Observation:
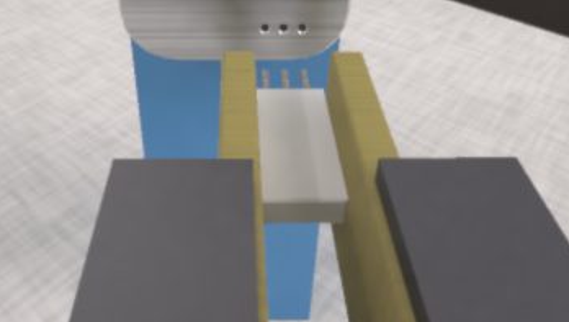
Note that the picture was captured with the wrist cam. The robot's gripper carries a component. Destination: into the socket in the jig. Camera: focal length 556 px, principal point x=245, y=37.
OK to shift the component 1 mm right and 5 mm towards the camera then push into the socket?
Yes. It's already straight, so go ahead.
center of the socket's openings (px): x=283, y=28
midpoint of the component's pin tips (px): x=284, y=72
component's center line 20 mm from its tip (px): x=294, y=148
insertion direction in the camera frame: [-0.01, -0.51, 0.86]
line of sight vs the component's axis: 35°
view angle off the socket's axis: 30°
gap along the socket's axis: 8 mm
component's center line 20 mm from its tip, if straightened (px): x=294, y=148
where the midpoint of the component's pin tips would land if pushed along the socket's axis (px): x=281, y=50
